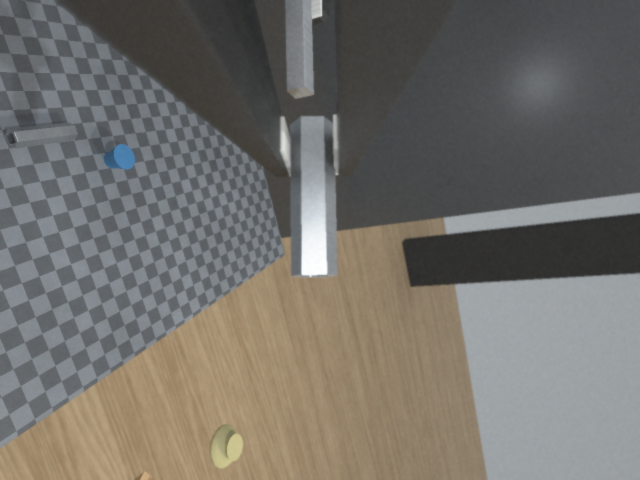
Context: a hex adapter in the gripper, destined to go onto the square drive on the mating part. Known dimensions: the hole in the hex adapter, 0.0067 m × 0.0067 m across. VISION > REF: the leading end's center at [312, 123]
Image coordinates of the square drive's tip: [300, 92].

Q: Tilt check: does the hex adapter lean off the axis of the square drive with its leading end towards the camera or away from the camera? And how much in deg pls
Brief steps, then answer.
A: Leading end at [312, 123]
30 mm back along its center line: [313, 222]
If it were straight, that would be at [314, 222]
The difference has a component of 0.6 px towards the camera
At about 0.55 px/mm, that's 0.6 / 0.55 = 1.1 mm
Its rear end leans asin(1.1 / 30) = 2° that way, so its leading end points away from the camera
Answer: 2 degrees away
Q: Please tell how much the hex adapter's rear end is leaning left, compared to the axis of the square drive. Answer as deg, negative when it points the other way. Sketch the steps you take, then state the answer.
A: Leading end at [312, 123]
30 mm back along its center line: [313, 222]
If it were straight, that would be at [314, 222]
The difference has a component of 1.3 px left
At about 3.44 px/mm, that's 1.3 / 3.44 = 0.4 mm
Its rear end leans asin(0.4 / 30) = 1° that way, so its leading end points right
Answer: 1
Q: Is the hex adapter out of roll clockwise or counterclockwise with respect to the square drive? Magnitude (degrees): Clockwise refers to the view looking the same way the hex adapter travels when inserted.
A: 5 degrees counterclockwise
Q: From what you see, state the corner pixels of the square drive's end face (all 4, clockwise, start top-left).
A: [286, 90], [305, 86], [314, 94], [295, 98]
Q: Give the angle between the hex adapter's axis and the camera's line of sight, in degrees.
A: 67
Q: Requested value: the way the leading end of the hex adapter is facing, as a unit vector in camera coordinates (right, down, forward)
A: [-0.01, -0.99, 0.14]
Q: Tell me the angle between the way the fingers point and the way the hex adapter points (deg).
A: 90
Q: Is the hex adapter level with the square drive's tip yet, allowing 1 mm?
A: No
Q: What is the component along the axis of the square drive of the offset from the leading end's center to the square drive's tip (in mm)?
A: 9.9
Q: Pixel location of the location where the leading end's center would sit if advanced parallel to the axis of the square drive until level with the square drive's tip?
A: [311, 91]
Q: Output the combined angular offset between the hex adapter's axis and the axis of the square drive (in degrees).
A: 2
